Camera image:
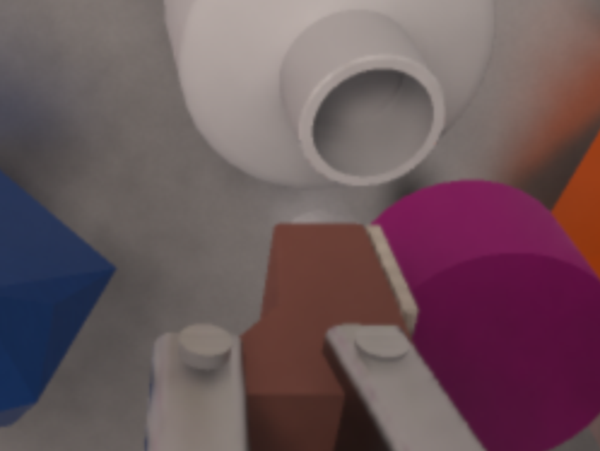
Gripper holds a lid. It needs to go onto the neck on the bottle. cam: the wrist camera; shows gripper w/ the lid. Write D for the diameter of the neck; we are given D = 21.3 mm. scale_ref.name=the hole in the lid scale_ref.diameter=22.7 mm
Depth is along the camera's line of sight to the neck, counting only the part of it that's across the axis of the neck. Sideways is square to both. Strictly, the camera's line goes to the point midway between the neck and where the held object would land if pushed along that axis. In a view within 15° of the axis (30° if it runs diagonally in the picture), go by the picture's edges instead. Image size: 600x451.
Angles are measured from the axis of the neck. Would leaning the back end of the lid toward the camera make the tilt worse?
Yes
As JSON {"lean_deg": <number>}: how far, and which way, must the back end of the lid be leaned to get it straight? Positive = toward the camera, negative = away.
{"lean_deg": -8}
